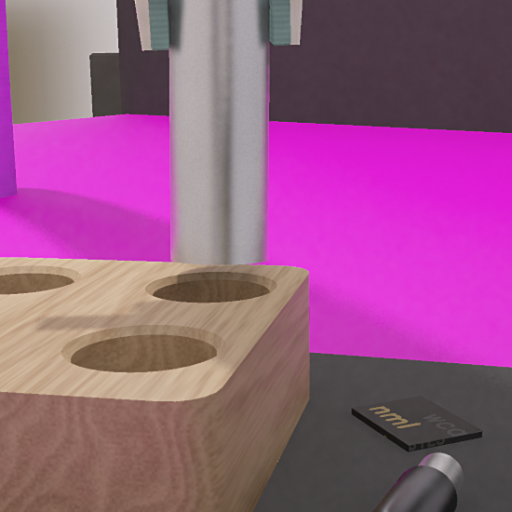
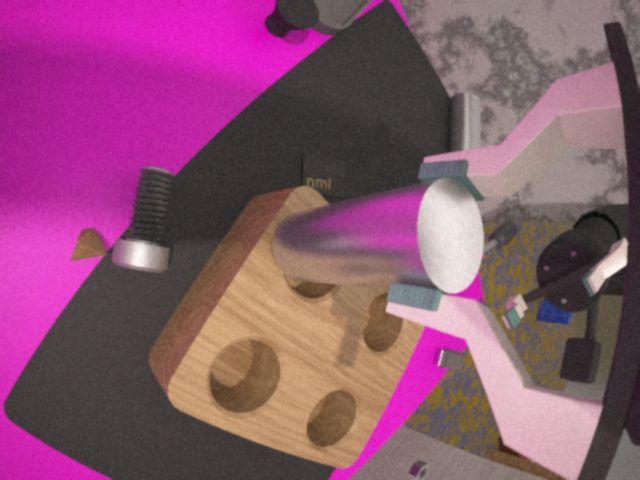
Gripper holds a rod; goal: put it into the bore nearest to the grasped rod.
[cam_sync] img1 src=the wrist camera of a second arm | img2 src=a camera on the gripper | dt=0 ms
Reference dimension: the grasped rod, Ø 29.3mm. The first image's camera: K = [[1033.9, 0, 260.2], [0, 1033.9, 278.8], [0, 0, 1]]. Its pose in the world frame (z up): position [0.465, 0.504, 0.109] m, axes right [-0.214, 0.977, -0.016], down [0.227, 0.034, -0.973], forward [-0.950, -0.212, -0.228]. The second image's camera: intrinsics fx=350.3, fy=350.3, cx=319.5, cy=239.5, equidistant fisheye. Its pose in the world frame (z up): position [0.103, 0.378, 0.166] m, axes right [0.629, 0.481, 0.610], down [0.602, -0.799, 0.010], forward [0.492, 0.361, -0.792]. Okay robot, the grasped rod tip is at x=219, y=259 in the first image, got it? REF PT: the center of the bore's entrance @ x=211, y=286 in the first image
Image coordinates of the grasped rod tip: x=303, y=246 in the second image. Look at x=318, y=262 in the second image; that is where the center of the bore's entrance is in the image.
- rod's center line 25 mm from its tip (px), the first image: x=219, y=175
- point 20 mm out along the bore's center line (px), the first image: x=209, y=217
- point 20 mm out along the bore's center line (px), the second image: x=347, y=265
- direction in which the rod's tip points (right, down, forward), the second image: [-0.54, 0.05, 0.84]
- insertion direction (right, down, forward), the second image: [-0.61, -0.01, 0.79]
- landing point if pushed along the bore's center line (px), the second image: x=297, y=245
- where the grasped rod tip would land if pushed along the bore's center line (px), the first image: x=220, y=275
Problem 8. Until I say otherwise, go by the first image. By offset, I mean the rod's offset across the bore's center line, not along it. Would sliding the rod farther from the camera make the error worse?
Yes
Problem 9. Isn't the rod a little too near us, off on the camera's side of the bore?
No
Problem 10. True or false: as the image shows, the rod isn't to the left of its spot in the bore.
True
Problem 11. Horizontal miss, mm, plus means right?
2.7 mm
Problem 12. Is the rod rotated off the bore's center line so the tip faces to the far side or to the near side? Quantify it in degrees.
6 degrees to the near side
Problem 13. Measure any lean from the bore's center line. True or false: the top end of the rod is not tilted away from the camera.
False
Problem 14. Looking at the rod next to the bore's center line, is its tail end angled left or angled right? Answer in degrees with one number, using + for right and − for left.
1
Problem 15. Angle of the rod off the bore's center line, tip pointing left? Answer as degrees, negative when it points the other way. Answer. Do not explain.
1
